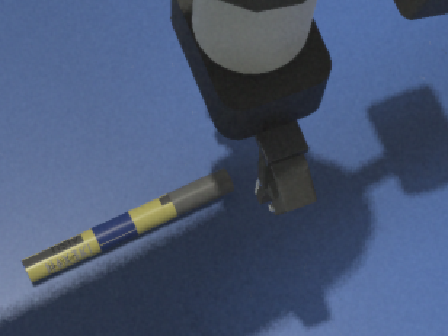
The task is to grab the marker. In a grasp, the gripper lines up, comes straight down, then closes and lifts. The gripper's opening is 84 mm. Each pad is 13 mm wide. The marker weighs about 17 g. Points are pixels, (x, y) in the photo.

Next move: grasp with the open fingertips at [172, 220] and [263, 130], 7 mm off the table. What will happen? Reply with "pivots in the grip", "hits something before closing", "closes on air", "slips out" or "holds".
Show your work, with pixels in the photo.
Way in: a finger hits the marker at [165, 211].
Answer: hits something before closing
